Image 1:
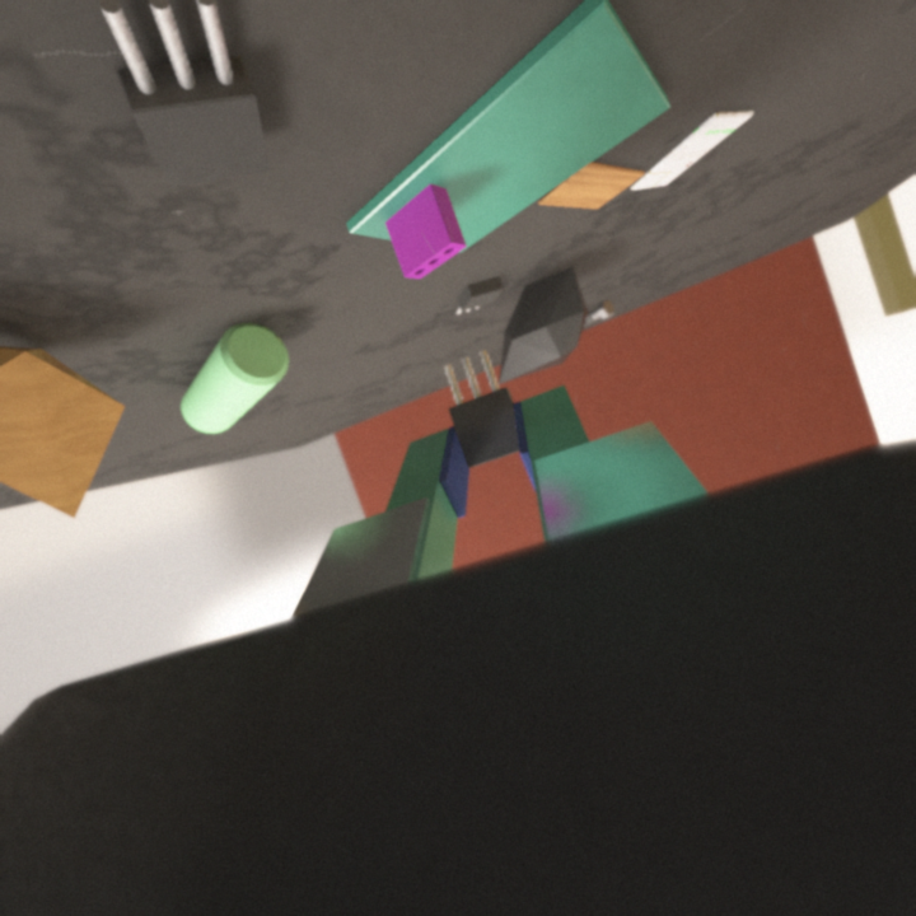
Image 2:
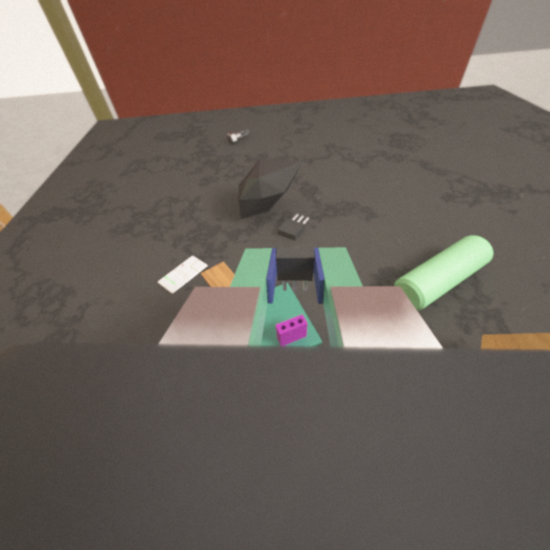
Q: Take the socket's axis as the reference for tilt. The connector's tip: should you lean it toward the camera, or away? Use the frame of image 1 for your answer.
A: toward

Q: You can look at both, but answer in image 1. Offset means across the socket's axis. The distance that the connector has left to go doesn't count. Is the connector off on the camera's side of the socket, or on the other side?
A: the other side

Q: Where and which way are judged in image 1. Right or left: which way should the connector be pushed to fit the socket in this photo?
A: It should be pushed to the right.

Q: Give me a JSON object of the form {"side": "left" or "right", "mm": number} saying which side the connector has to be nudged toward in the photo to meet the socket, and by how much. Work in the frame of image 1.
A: {"side": "right", "mm": 1.2}

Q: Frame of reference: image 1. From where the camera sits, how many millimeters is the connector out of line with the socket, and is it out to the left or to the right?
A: 1.2 mm, to the left
